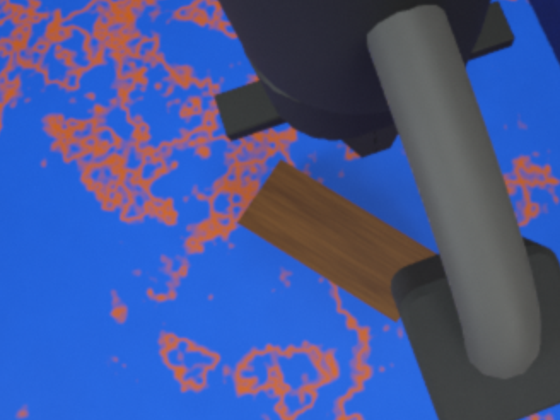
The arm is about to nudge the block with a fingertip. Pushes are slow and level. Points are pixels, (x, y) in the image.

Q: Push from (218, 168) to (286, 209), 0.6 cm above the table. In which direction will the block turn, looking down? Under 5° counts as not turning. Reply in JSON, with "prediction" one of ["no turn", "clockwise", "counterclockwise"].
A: {"prediction": "no turn"}

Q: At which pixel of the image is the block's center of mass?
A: (338, 241)
